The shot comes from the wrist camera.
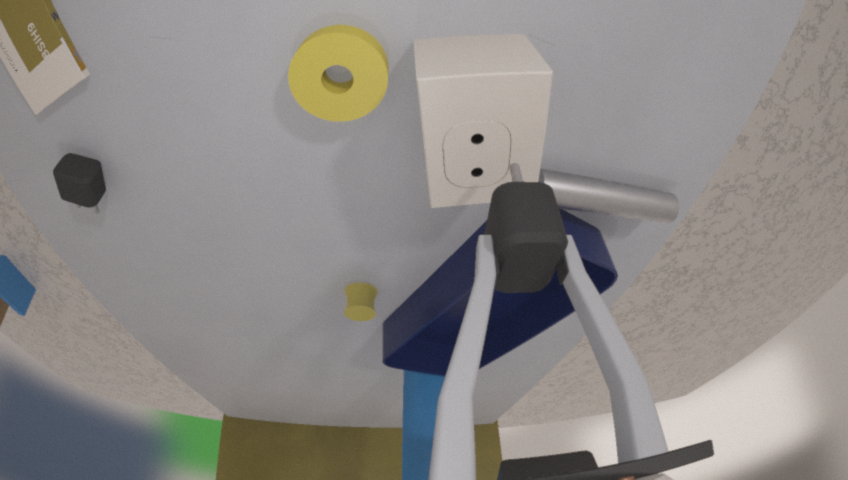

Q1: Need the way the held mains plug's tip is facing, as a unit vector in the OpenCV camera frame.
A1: [0.00, -0.79, 0.61]
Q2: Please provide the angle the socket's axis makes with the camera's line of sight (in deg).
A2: 38.8°
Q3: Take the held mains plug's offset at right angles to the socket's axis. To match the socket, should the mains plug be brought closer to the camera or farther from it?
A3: Closer
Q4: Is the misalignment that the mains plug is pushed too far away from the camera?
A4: Yes
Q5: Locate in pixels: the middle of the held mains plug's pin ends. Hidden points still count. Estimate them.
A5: (510, 182)
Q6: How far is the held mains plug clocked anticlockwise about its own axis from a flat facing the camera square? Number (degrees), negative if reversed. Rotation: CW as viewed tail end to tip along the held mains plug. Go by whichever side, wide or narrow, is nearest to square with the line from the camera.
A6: -18.5
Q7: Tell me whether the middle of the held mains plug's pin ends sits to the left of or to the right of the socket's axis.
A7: Right
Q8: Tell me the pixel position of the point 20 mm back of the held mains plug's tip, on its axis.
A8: (517, 215)
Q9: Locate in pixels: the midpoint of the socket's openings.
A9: (477, 156)
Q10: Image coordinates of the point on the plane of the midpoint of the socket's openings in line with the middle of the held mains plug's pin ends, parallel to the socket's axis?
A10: (505, 165)
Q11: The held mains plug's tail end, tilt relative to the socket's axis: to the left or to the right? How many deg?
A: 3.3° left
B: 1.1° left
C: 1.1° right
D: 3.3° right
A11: A
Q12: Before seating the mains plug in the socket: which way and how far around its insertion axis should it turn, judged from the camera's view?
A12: counterclockwise 5.0°
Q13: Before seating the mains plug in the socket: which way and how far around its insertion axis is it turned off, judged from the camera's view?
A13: clockwise 5.0°
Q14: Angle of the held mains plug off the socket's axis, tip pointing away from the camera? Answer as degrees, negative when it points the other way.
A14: -1.1
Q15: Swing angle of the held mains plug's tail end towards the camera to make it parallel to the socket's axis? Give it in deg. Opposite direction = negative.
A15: 1.1
